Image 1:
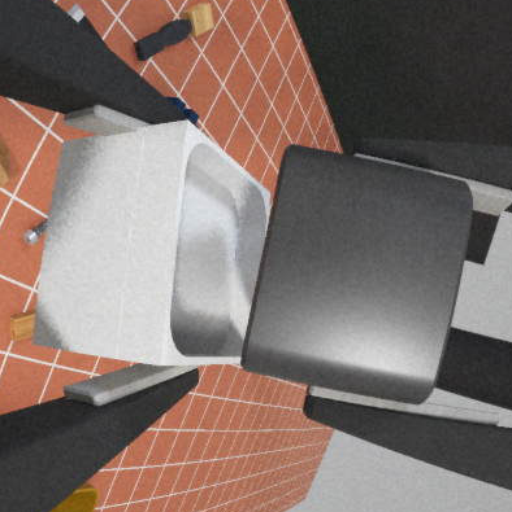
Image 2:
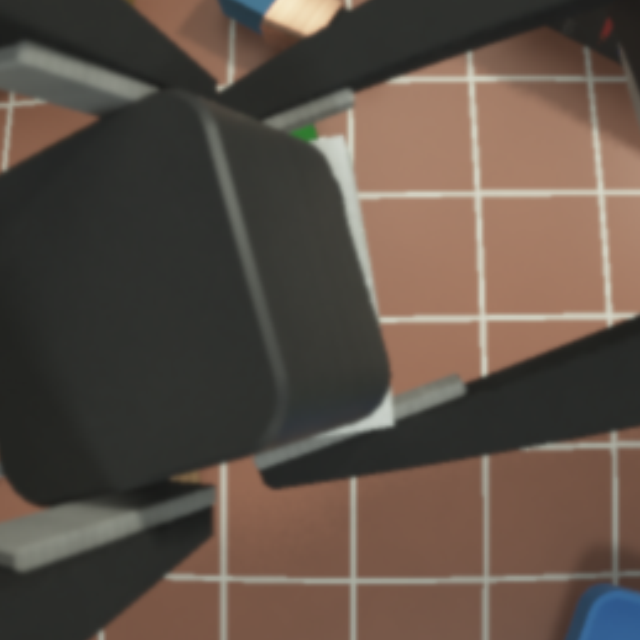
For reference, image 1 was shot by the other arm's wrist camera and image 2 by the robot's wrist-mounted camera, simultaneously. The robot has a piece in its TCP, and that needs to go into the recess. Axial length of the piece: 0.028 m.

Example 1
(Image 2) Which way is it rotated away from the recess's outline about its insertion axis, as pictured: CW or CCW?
CCW
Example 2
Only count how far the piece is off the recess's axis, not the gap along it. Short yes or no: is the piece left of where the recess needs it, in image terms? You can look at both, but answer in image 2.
No
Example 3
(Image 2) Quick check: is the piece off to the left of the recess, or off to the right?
It's off to the right.
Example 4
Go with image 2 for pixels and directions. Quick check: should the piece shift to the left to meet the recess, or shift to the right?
It should shift to the left.
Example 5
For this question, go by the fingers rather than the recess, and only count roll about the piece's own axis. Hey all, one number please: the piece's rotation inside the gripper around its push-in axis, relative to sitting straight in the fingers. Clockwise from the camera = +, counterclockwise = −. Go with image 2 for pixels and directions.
-18°
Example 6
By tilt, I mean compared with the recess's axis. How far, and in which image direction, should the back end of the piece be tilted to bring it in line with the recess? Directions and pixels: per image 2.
19° to the right
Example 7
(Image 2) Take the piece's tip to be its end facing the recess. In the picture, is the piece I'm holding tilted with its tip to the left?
No
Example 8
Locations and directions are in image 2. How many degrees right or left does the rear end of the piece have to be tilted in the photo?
19° right.
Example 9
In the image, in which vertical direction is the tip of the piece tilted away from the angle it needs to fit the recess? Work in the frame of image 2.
Down
